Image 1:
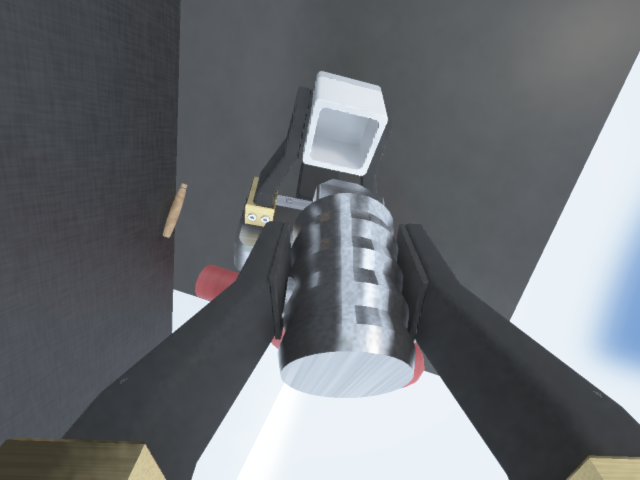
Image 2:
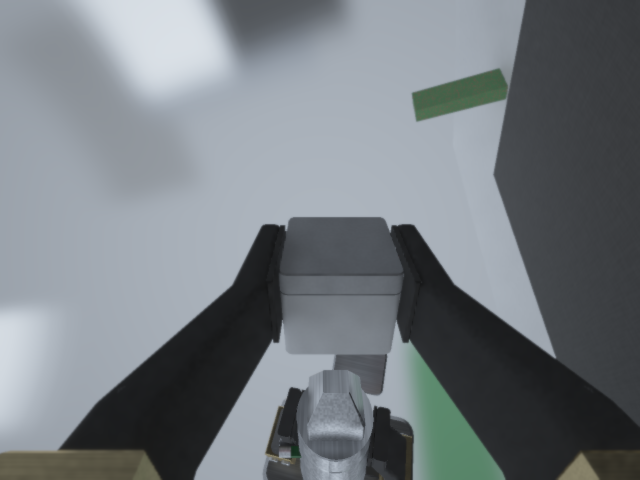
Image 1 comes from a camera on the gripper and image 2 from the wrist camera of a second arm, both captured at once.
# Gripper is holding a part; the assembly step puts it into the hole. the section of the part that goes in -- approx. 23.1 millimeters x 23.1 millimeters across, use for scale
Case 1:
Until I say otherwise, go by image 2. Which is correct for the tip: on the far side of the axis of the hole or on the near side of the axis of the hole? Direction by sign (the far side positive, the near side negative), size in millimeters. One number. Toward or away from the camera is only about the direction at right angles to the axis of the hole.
-1.0

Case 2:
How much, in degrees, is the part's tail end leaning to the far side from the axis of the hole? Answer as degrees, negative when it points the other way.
0

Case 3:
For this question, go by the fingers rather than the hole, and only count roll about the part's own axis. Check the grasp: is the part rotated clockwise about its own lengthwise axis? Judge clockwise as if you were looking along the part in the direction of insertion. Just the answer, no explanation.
Yes
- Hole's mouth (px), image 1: [342, 141]
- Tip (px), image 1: [341, 192]
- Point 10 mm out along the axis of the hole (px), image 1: [342, 153]
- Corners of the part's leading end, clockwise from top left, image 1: [332, 178], [358, 184], [350, 204], [325, 199]
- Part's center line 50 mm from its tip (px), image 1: [344, 308]
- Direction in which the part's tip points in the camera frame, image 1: [0.03, -0.76, 0.65]
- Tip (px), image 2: [335, 380]
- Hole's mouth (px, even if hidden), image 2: [336, 316]
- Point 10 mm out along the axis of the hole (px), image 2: [335, 336]
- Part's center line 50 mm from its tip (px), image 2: [333, 444]
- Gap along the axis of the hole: 34.8 mm
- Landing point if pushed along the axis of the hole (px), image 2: [338, 318]
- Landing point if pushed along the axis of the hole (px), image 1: [340, 143]
